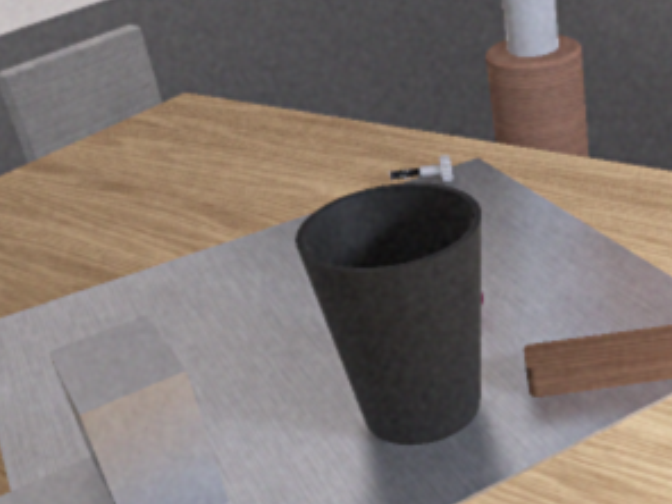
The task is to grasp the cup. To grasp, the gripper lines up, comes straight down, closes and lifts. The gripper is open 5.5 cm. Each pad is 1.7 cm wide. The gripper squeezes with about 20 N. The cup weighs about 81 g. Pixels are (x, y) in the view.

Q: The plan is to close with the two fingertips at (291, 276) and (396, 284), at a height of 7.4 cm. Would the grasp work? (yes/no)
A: yes
